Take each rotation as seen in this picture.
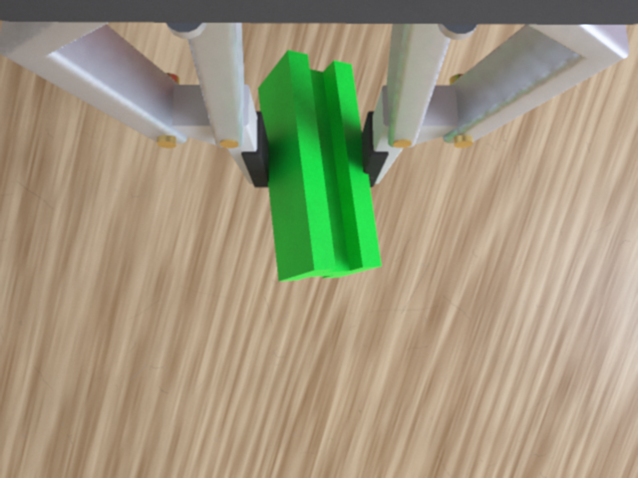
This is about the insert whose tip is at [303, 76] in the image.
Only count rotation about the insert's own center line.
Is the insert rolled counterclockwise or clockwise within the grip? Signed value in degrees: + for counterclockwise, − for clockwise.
-29
